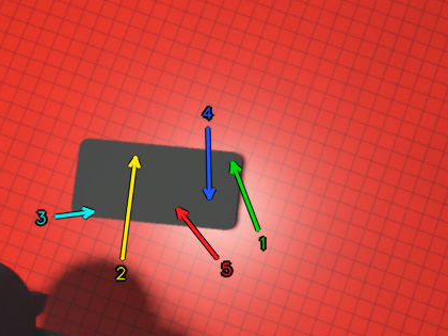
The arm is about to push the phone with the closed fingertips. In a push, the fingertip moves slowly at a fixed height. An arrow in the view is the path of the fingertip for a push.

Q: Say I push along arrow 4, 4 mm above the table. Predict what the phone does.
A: It slides, and turns clockwise by about 30° (seen from above).
